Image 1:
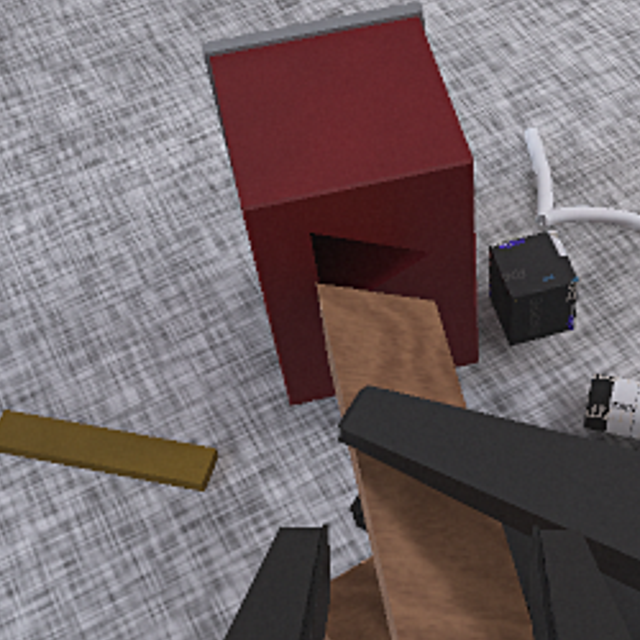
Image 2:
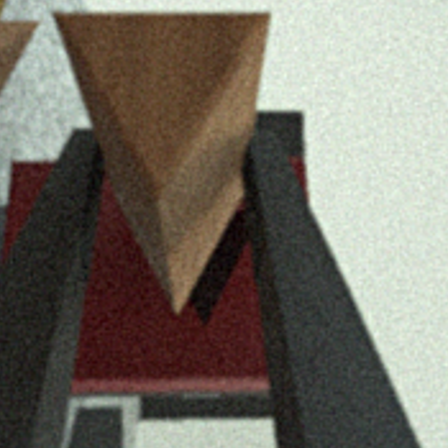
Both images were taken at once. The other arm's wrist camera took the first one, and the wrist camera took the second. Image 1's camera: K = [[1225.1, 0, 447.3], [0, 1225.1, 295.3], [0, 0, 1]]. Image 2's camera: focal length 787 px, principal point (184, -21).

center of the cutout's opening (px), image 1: (356, 269)
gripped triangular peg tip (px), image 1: (359, 313)
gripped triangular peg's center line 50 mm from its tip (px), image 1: (397, 463)
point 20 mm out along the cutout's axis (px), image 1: (371, 323)
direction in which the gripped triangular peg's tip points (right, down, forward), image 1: [-0.24, -0.77, 0.59]
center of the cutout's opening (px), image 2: (202, 247)
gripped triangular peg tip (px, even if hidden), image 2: (178, 234)
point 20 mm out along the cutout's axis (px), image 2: (205, 232)
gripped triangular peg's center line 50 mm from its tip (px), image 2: (172, 185)
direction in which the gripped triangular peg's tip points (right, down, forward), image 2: [0.02, 0.51, 0.86]
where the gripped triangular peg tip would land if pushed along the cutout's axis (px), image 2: (178, 241)
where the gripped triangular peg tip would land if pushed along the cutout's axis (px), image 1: (352, 287)
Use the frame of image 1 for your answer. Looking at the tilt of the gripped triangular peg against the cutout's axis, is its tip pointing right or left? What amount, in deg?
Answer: right, 1 degree
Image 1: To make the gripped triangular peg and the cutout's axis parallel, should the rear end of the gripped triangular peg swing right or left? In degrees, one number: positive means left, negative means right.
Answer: -1
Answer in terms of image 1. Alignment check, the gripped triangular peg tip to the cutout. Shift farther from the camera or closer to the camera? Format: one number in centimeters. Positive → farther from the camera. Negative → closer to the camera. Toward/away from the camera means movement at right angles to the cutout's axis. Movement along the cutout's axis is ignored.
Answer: -0.7
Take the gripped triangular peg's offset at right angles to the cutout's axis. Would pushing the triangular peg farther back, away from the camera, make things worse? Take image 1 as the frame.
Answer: Yes
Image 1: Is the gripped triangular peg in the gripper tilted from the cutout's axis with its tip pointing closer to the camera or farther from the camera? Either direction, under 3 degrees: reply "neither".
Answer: neither
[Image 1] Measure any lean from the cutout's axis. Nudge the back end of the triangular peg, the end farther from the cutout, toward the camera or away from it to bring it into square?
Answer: Toward the camera
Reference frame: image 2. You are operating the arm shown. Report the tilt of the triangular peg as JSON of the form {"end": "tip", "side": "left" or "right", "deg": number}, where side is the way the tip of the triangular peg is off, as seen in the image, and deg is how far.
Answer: {"end": "tip", "side": "right", "deg": 2}
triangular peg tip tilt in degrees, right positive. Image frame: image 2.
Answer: 2
